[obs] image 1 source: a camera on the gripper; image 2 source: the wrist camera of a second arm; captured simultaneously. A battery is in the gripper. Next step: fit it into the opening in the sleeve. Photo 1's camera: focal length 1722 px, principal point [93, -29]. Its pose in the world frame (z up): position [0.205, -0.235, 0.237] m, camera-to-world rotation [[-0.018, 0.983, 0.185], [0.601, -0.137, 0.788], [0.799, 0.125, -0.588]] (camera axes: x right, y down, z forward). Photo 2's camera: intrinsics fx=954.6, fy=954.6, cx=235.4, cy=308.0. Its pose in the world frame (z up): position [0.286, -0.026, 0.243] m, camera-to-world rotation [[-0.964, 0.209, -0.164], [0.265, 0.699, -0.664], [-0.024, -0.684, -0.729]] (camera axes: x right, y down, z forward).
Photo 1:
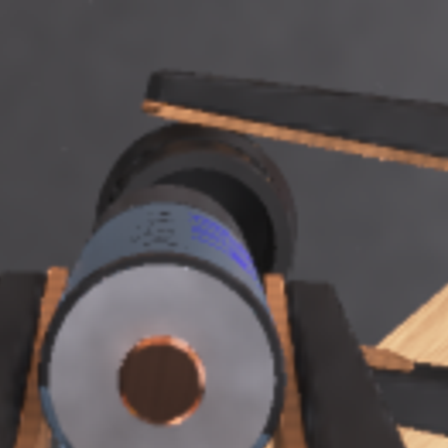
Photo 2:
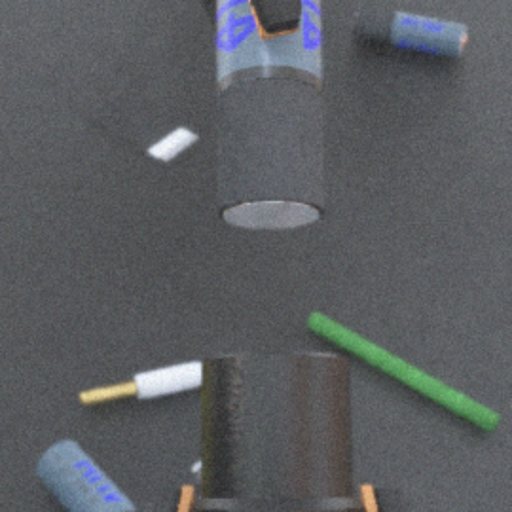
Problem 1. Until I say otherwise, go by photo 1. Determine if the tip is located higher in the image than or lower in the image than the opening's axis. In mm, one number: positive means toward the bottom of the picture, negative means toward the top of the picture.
-0.3
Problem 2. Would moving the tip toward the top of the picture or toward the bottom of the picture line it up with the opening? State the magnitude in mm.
down, 0.3 mm
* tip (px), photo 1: [166, 267]
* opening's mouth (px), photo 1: [198, 245]
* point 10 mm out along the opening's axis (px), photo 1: [200, 258]
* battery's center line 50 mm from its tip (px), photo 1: [161, 377]
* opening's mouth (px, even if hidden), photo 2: [275, 360]
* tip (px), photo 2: [271, 216]
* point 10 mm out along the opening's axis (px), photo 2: [274, 283]
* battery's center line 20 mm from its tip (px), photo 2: [269, 76]
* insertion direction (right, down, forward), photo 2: [0.01, 0.98, -0.18]
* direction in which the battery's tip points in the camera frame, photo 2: [0.01, 0.98, -0.18]
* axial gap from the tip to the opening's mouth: 19.9 mm
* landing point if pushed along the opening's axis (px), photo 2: [273, 363]
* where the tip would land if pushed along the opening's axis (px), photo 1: [166, 242]
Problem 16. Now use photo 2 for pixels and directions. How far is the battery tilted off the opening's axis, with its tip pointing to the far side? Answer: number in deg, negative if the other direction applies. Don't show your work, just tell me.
0
